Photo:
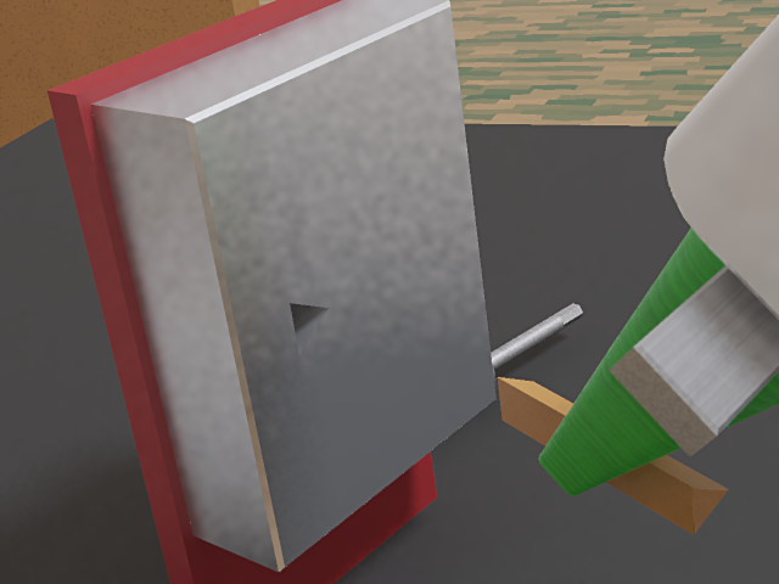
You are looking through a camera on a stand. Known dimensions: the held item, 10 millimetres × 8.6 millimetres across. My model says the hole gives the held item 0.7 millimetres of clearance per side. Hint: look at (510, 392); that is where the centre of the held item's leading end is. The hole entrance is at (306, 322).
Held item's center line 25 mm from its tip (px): (597, 442)
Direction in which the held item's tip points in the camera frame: [-0.57, -0.31, 0.76]
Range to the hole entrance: 28.6 cm
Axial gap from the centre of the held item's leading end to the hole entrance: 4.22 cm
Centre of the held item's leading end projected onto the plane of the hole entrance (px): (350, 348)
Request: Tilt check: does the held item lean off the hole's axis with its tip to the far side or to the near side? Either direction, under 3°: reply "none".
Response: Far side
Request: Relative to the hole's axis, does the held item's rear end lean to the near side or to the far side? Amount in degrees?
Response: 11.9° to the near side
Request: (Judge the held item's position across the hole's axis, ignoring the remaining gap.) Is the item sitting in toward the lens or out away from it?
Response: out
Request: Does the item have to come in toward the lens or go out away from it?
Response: in
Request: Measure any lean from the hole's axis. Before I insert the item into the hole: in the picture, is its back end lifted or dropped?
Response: Dropped
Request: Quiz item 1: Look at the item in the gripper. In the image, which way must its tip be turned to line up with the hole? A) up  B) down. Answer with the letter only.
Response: B
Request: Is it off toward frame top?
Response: No
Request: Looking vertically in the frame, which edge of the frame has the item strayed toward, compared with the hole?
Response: The bottom edge
